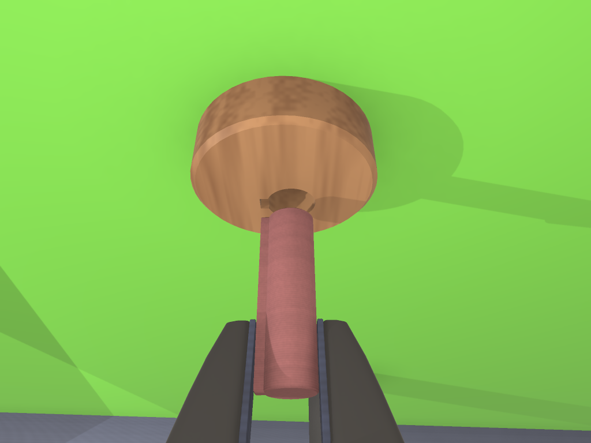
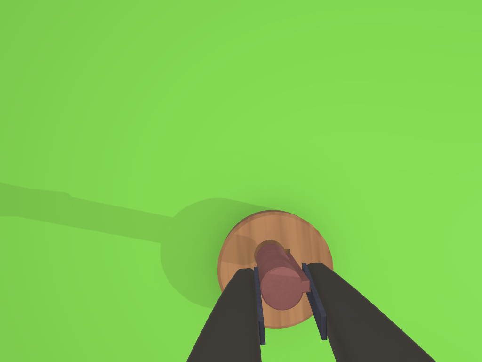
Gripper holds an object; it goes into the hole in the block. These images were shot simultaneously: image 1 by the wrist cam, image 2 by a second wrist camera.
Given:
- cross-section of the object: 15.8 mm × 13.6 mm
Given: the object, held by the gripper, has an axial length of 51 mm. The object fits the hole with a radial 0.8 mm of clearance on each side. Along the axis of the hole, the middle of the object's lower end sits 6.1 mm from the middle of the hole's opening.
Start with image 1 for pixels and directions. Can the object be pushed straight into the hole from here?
Yes. It's lined up and straight, so slide it straight in.
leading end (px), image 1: (290,219)
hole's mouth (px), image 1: (291,203)
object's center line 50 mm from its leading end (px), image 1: (290,390)
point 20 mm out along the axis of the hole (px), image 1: (291,259)
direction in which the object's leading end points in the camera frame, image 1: [0.00, -0.83, 0.56]
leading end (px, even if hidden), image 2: (271,258)
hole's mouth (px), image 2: (270,255)
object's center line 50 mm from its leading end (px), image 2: (281,288)
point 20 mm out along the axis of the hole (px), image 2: (273,264)
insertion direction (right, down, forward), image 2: [0.02, 0.03, 1.00]
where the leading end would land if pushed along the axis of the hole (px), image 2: (270,255)
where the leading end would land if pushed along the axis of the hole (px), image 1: (290,203)
